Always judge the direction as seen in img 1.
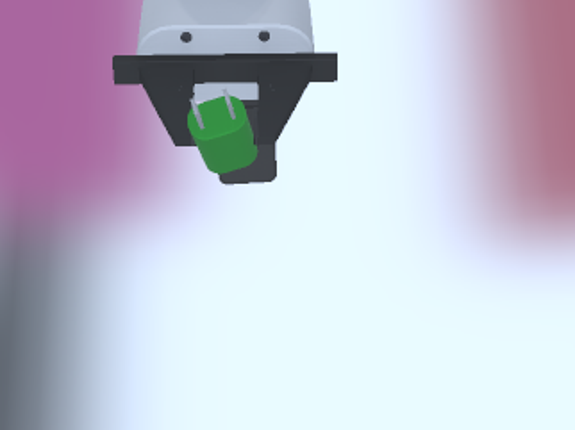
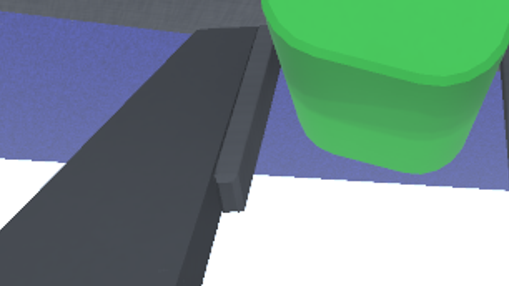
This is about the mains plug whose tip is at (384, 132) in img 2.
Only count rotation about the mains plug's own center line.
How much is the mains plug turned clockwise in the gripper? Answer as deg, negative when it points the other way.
-15.5
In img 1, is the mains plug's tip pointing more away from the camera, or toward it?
toward
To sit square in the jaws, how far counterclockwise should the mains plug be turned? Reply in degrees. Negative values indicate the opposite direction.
-15.5
